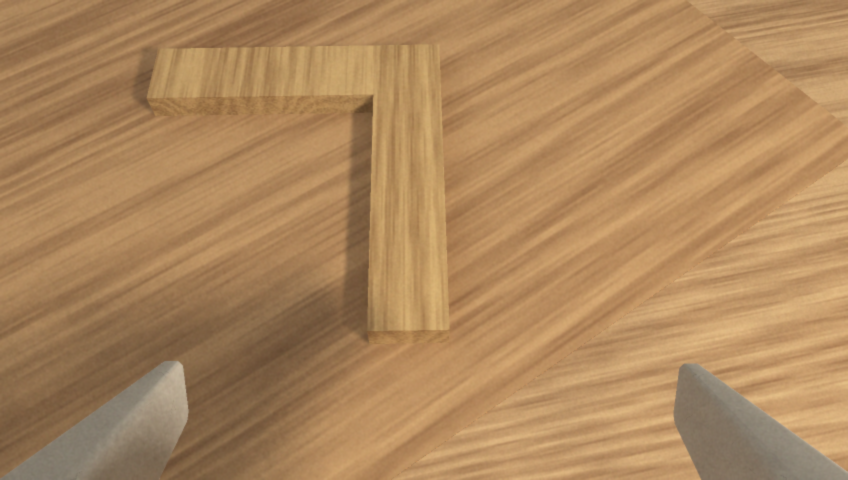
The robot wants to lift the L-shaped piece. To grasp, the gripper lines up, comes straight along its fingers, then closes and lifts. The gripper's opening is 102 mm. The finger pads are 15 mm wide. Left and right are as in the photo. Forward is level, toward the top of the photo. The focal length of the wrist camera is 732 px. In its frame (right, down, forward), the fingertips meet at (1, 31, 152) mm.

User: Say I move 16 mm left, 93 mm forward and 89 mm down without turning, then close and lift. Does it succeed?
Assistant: Yes
